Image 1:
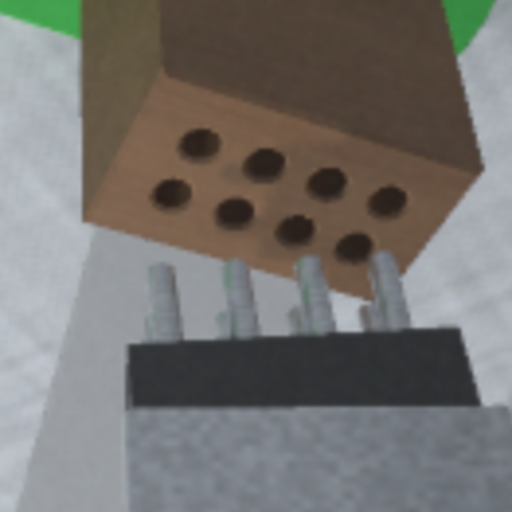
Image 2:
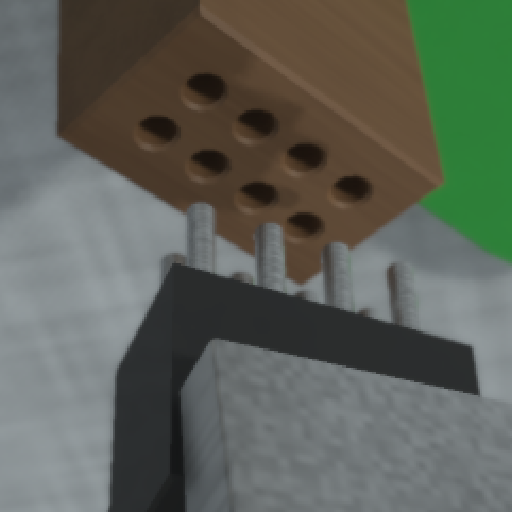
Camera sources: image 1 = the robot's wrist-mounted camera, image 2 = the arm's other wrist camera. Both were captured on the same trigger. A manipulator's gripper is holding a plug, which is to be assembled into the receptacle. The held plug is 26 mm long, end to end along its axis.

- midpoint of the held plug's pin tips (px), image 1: (268, 292)
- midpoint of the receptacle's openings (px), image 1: (281, 199)
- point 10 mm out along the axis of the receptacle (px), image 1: (294, 299)
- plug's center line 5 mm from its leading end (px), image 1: (278, 347)
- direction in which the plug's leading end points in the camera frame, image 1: [-0.10, -0.79, 0.60]
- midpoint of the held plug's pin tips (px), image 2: (287, 267)
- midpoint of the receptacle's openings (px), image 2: (255, 163)
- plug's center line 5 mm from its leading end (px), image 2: (290, 318)
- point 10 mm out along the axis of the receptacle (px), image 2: (266, 261)
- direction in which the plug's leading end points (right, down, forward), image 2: [0.00, -0.76, 0.65]
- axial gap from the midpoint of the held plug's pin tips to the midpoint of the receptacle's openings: 9.6 mm
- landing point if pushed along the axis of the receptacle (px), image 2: (276, 172)
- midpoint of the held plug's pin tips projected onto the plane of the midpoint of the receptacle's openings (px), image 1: (257, 196)

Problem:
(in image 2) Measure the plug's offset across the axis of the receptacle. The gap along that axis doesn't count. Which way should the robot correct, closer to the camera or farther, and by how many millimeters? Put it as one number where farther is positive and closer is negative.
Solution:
-1.2 mm

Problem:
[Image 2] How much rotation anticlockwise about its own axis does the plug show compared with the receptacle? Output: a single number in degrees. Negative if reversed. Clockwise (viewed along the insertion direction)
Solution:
21

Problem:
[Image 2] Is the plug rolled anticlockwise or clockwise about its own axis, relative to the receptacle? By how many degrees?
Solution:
anticlockwise, 21 degrees

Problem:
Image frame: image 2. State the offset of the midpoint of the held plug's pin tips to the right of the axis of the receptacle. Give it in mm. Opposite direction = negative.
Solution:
1.5

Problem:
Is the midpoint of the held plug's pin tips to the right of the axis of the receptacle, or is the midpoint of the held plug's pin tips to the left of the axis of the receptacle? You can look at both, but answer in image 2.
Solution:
right

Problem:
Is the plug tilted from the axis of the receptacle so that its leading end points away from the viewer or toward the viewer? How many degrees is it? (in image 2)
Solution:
away, 3 degrees

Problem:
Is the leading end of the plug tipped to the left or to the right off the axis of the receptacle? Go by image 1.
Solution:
left

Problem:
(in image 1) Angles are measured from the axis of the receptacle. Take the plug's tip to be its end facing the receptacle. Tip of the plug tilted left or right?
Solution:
Left

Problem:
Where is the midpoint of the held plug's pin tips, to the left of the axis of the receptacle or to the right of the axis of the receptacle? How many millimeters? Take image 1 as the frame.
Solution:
left, 1.7 mm

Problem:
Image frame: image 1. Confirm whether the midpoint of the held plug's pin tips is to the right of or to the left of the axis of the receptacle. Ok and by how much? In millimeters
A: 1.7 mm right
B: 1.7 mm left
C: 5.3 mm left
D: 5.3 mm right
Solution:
B

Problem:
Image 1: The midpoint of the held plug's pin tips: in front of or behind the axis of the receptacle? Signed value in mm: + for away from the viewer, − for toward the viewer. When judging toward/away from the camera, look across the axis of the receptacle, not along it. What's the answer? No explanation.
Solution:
-0.6
